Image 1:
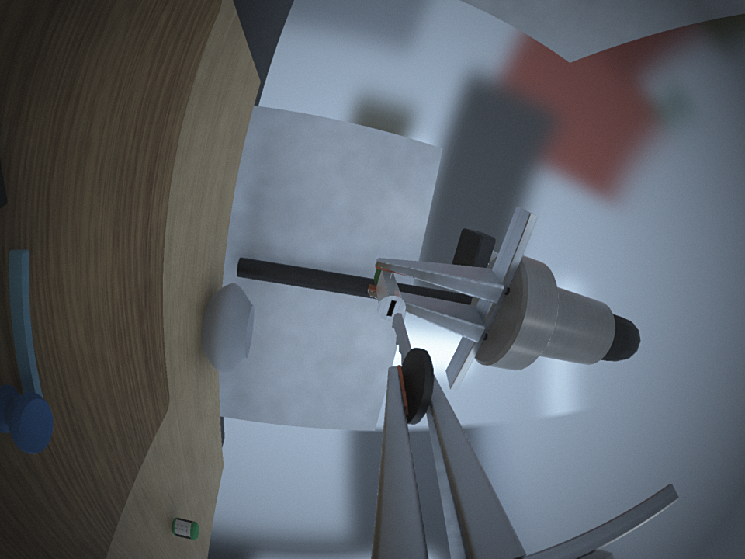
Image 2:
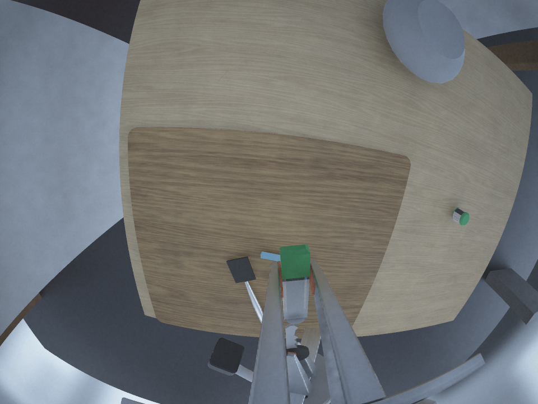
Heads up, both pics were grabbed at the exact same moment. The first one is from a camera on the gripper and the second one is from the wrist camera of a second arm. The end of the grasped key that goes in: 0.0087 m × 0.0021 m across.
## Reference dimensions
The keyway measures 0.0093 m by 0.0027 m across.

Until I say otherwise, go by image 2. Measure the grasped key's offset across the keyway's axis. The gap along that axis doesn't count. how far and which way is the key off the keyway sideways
2 mm left
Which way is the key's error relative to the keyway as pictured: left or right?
Left
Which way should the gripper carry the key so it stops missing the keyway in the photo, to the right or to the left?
It should carry it to the right.
